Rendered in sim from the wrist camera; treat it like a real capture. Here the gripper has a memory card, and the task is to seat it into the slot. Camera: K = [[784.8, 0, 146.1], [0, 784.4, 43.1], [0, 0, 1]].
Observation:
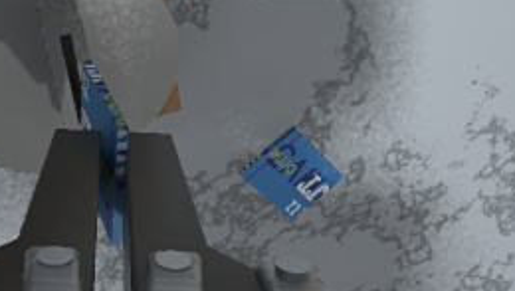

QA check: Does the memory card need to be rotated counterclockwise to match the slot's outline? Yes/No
Yes
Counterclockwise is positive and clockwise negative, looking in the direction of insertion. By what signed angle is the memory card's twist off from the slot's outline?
-14°
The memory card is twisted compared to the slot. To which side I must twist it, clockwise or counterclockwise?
Counterclockwise
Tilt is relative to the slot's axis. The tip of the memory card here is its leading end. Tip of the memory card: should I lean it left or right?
Right.
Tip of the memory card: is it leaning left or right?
Left.
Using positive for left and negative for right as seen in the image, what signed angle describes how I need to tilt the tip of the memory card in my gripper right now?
-3°
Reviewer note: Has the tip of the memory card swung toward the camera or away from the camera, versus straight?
The tip has swung 8° away from the camera.
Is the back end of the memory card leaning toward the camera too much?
Yes
